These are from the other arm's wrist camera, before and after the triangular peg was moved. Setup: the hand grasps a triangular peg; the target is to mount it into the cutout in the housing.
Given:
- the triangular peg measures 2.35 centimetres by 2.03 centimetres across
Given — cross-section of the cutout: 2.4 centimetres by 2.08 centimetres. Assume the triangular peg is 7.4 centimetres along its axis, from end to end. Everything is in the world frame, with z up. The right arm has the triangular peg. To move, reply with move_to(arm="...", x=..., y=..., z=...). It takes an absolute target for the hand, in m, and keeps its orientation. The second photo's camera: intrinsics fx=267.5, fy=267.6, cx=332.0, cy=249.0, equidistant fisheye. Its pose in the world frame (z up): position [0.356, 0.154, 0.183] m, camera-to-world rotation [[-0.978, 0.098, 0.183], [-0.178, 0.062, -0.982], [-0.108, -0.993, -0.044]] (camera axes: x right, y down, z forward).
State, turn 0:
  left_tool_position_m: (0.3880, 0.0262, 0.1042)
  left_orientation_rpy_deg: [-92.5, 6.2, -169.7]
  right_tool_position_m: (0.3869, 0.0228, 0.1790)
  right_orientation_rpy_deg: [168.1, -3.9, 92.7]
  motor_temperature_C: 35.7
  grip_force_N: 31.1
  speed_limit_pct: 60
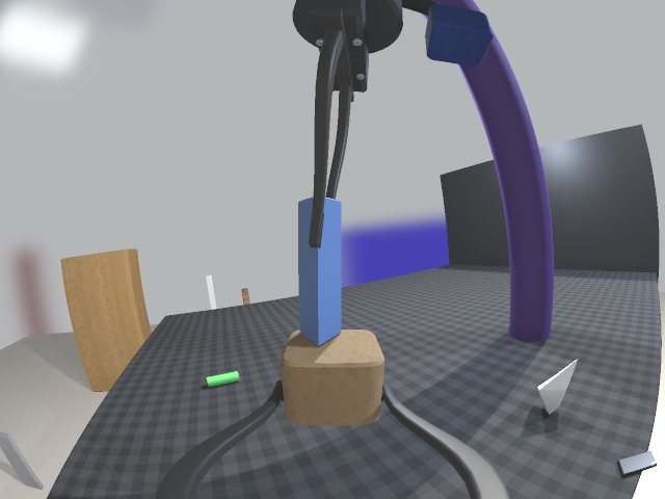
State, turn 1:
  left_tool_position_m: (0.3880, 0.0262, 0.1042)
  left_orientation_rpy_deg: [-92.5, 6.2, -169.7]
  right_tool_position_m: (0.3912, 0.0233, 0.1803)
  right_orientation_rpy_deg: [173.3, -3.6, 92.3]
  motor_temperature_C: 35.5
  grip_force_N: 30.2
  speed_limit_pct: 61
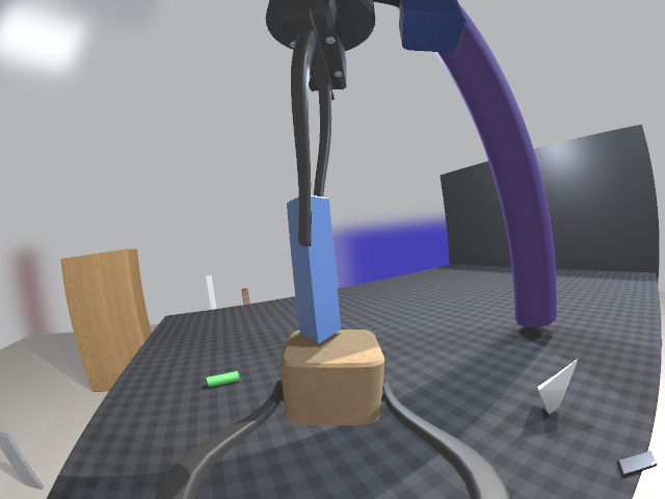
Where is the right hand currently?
(0.3912, 0.0233, 0.1803)
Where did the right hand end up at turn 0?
(0.3869, 0.0228, 0.1790)
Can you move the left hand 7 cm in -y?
move_to(arm="left", x=0.3880, y=-0.0438, z=0.1042)
